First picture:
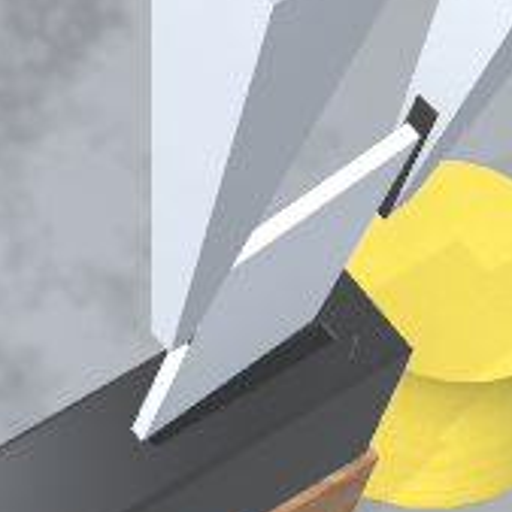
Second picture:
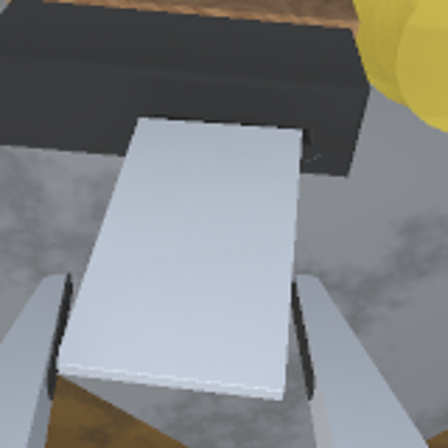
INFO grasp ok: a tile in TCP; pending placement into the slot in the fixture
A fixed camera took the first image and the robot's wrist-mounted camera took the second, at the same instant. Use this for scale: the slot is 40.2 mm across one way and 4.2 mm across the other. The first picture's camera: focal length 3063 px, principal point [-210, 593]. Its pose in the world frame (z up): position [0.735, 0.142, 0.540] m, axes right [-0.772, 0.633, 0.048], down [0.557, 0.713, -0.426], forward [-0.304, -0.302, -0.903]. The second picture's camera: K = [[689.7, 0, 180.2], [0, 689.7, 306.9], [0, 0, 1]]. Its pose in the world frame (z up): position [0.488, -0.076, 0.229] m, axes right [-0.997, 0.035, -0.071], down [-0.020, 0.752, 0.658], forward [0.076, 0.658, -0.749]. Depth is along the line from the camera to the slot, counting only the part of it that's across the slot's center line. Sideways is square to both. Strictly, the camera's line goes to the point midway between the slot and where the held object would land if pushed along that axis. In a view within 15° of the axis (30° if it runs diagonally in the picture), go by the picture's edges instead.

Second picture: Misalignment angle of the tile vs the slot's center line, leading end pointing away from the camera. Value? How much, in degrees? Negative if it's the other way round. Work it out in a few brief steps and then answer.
Leading end at [219, 128]
50 mm back along its center line: [189, 276]
If it were straight, that would be at [211, 253]
The difference has a component of 25.6 px further from the camera
At about 4.19 px/mm, that's 25.6 / 4.19 = 6.1 mm
Its back end leans asin(6.1 / 50) = 7° that way, so its leading end points nearer to the camera
So: -7
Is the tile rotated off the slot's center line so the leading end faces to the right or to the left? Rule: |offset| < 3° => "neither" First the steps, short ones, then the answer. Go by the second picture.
Leading end at [219, 128]
50 mm back along its center line: [189, 276]
If it were straight, that would be at [211, 253]
The difference has a component of 22.3 px to the left
At about 5.29 px/mm, that's 22.3 / 5.29 = 4.2 mm
Its back end leans asin(4.2 / 50) = 5° that way, so its leading end points to the right
So: right
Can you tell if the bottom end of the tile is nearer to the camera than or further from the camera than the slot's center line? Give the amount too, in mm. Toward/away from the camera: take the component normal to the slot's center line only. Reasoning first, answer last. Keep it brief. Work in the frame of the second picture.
The second picture: leading end at [219, 128], slot at [230, 130]
The first picture: leading end at [223, 373], slot at [239, 383]
Let g be the gap along the axis, d the offset away from the second picture's camera, and s the offset to the right in the second picture
s ≈ -2.8 mm
In the second picture it looks -0.5 mm out along the axis: 0.45 g + 0.89 d + 0.02 s = -0.5
In the first picture it looks 0.6 mm out along the axis: 0.52 g - 0.45 d + 0.73 s = 0.6
Solving: g = 3.2 mm, d = -2.1 mm
So: nearer, 2.1 mm
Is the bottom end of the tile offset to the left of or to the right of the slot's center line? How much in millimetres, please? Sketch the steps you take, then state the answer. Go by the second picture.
Leading end at [219, 128], slot at [230, 130]
Gap along the axis ≈ 3.2 mm
Pushed straight in, it lands at [219, 122]
Its miss has a component of 11.3 px to the left
Scale that way ≈ 4.1 px/mm
Offset = 11.3 / 4.1 = 2.8 mm
So: left, 2.8 mm
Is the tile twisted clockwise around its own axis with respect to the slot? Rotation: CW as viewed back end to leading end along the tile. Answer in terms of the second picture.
no
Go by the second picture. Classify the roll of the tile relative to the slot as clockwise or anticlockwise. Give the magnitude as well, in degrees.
anticlockwise, 4°
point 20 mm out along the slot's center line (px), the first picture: [260, 326]
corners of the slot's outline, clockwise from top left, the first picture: [141, 428], [321, 322], [336, 339], [155, 446]
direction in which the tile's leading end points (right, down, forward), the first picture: [-0.05, 0.29, 0.96]
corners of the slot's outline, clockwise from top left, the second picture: [149, 115], [314, 130], [311, 145], [148, 130]
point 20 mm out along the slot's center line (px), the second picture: [229, 172]
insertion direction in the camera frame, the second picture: [0.07, -0.66, 0.75]
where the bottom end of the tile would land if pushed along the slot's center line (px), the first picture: [219, 383]
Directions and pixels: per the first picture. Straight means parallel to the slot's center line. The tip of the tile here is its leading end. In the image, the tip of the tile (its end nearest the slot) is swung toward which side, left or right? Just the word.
left
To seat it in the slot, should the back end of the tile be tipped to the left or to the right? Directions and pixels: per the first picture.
left
